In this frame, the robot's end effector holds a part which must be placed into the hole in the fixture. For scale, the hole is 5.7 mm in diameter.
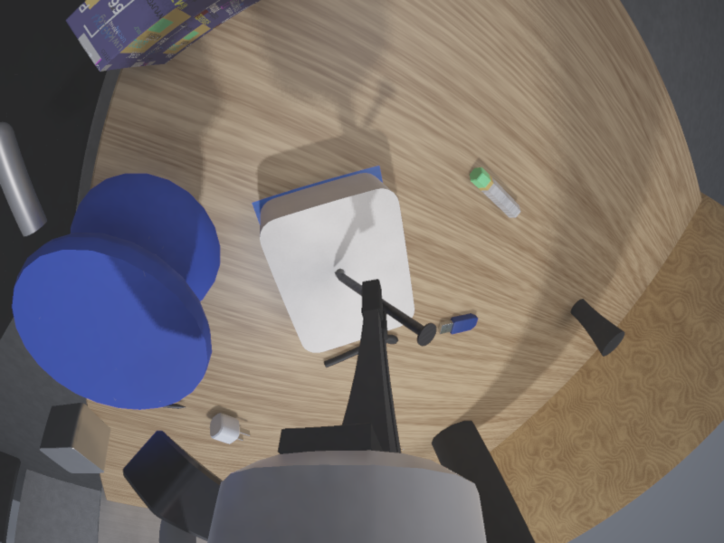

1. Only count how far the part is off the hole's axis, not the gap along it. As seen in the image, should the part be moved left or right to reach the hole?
Right
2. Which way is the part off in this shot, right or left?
It's off to the left.
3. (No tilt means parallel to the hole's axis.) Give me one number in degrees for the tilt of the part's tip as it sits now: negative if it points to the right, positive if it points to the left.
+21°
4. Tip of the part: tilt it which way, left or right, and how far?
21° to the right
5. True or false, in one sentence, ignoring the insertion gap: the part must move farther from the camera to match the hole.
True, it must move farther from the camera.
